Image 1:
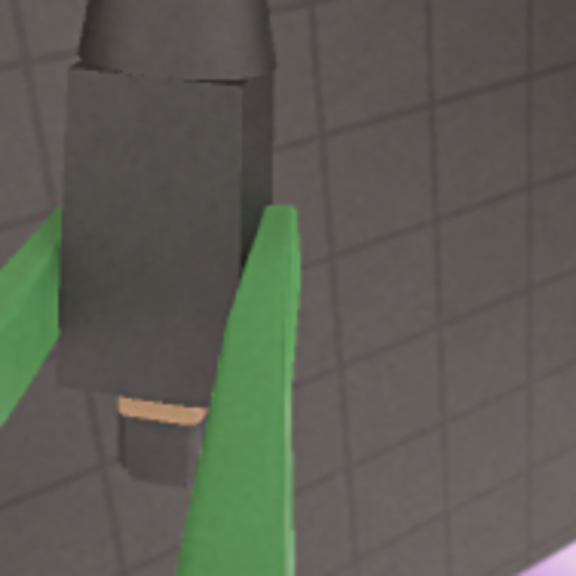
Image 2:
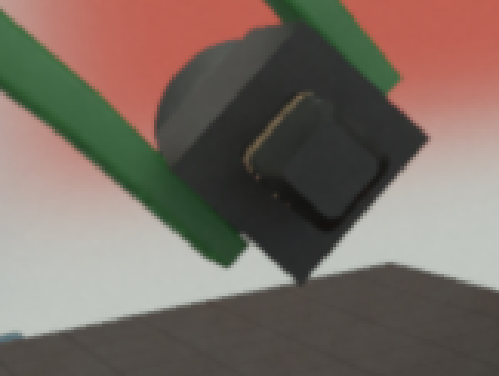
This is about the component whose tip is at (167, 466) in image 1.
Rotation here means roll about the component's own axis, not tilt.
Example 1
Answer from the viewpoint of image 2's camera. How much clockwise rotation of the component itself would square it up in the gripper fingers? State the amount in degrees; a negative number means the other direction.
2.5
